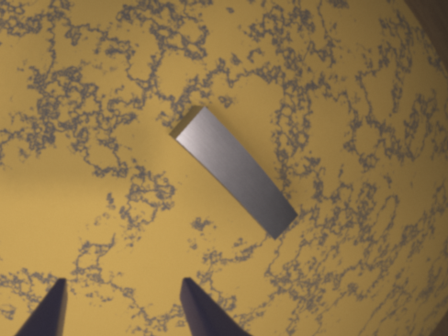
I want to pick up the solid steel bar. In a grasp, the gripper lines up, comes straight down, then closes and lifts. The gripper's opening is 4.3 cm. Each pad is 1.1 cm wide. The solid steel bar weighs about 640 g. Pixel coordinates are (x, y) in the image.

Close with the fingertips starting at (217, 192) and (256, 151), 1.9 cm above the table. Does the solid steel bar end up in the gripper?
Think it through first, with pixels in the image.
Way in: clear.
The fingers overlap it by 0.4 cm from their tips.
Width at the pads: 2.9 cm
Once gripped, the pads press on it head-on.
Weight: about 640 g
Center of mass: (240, 176), 0.9 cm horizontally from the middle of where it's gripped
The pads can hold that.
Answer: Yes.
